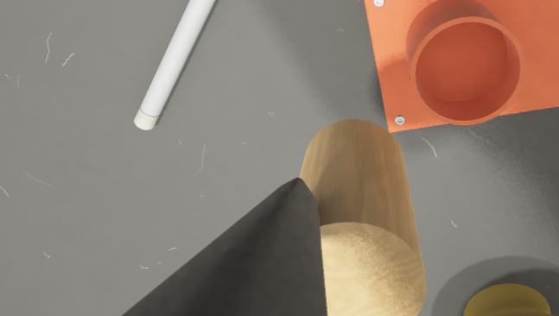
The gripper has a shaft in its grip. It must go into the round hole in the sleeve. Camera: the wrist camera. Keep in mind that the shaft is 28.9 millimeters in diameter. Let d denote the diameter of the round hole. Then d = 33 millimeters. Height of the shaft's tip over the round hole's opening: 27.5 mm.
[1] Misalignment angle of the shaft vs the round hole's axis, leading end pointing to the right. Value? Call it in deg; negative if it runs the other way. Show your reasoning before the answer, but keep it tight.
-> Leading end at (354, 165)
50 mm back along its center line: (350, 278)
If it were straight, that would be at (340, 287)
The difference has a component of 11.9 px to the right
At about 5.04 px/mm, that's 11.9 / 5.04 = 2.4 mm
Its back end leans asin(2.4 / 50) = 3° that way, so its leading end points to the left
=> -3
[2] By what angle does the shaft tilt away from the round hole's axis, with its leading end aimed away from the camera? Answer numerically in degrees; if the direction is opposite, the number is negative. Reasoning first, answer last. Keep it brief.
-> Leading end at (354, 165)
50 mm back along its center line: (350, 278)
If it were straight, that would be at (340, 287)
The difference has a component of 7.7 px nearer to the camera
At about 4.11 px/mm, that's 7.7 / 4.11 = 1.9 mm
Its back end leans asin(1.9 / 50) = 2° that way, so its leading end points further from the camera
=> 2
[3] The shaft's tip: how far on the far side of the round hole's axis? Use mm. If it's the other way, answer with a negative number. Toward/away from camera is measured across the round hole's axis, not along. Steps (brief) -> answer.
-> Leading end at (354, 165), round hole at (467, 73)
Gap along the axis ≈ 27.5 mm
Pushed straight in, it lands at (358, 127)
Its miss has a component of 37.7 px further from the camera
Scale that way ≈ 2.83 px/mm
Offset = 37.7 / 2.83 = 13.3 mm
=> 13.3
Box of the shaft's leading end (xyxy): [304, 119, 404, 209]
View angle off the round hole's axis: 20°
